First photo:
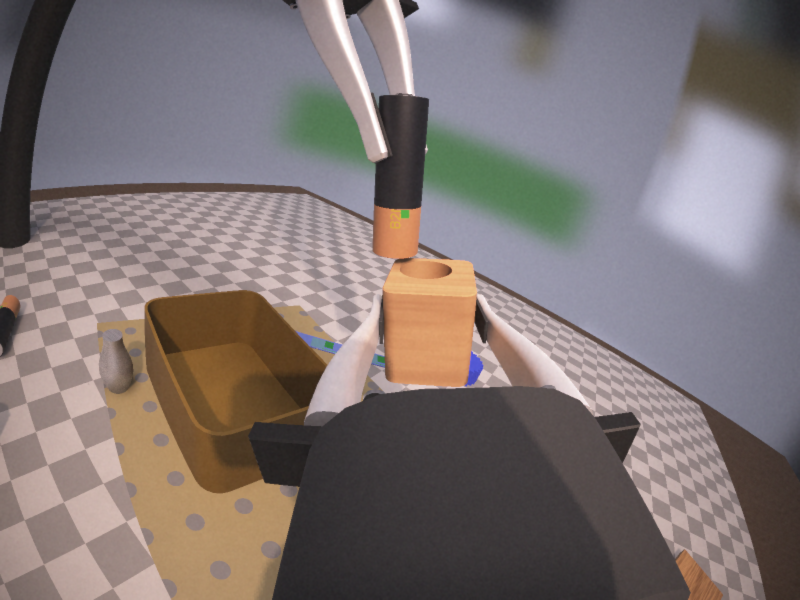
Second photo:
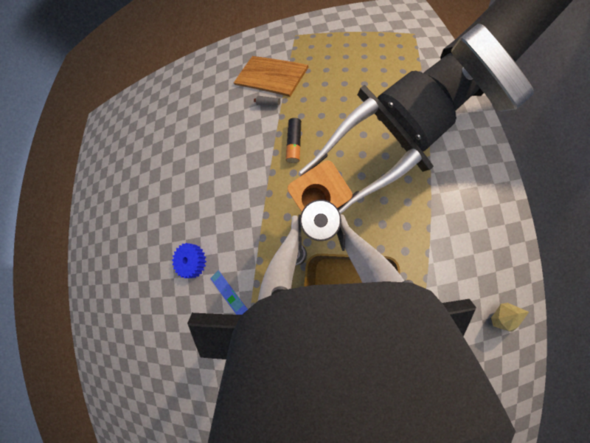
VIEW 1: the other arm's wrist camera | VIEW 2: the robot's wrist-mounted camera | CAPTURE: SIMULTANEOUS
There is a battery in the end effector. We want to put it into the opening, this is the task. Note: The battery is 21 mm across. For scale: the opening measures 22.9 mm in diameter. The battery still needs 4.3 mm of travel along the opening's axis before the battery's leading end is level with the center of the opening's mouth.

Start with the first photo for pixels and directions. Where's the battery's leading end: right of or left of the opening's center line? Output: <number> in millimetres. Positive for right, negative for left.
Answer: -13.9
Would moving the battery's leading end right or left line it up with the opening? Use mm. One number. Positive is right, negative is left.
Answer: 13.9
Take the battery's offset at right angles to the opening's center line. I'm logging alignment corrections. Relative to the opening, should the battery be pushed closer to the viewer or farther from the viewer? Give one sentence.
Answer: It should be pushed closer to the viewer.
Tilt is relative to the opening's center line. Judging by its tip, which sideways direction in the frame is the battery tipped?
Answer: Left
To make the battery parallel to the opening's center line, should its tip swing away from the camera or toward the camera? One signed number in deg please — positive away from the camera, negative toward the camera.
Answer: -1.9
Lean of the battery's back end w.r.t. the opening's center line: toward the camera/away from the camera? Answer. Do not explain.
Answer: toward
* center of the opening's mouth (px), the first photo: x=426, y=269
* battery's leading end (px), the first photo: x=395, y=251
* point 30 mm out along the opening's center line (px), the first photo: x=427, y=201
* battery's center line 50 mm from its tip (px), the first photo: x=401, y=142
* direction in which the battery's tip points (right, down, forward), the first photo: [-0.06, 0.89, 0.46]
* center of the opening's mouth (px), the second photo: x=316, y=198
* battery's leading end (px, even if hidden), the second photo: x=315, y=222
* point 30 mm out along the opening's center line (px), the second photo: x=318, y=196
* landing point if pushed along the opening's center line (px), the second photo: x=315, y=222
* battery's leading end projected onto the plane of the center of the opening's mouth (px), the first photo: x=395, y=260
